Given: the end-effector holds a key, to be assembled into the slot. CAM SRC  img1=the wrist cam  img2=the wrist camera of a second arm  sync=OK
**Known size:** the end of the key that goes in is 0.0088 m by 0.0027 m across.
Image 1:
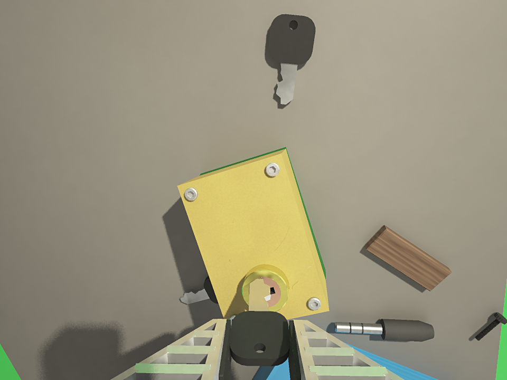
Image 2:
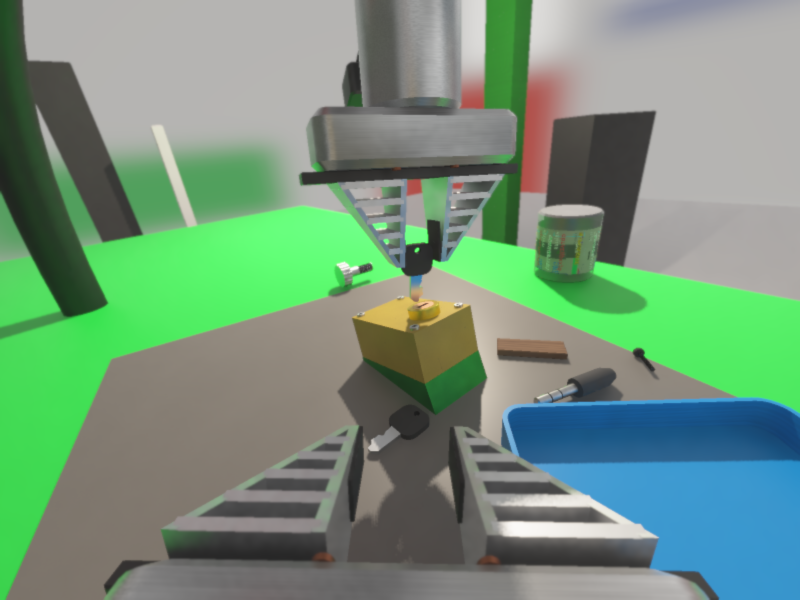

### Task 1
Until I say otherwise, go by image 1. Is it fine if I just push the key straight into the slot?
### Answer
No. Swing the key's rear end 11° to the left and 13° nearer to the camera, pivoting on its leading end. Turn it 19° anticlockwise, as seen from its rear end. Shift the key 3 mm to the right and 6 mm further from the camera. Then push it straight in.
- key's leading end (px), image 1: (260, 281)
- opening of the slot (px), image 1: (264, 292)
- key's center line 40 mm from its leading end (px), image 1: (259, 361)
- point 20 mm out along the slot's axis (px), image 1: (258, 316)
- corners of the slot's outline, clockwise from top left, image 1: (253, 291), (273, 286), (275, 293), (256, 297)
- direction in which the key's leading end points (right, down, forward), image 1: [0.02, -0.43, 0.90]
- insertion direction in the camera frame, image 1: [0.15, -0.18, 0.97]
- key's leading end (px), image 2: (416, 301)
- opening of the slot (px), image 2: (422, 305)
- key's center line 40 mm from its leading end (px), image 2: (417, 244)
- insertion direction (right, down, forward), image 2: [0.22, 0.94, 0.26]
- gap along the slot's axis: 2 mm
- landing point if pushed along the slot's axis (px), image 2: (416, 304)
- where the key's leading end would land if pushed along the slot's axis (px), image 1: (260, 278)
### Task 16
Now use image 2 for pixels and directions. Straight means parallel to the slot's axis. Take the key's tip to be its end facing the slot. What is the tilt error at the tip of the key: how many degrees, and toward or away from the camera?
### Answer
12° away from the camera
